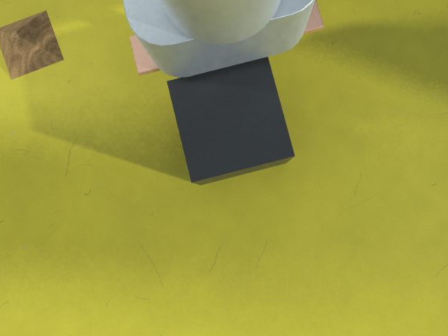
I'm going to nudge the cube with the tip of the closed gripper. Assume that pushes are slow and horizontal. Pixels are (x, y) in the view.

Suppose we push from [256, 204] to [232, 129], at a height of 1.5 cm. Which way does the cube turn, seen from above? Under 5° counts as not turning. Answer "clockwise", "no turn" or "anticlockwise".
no turn
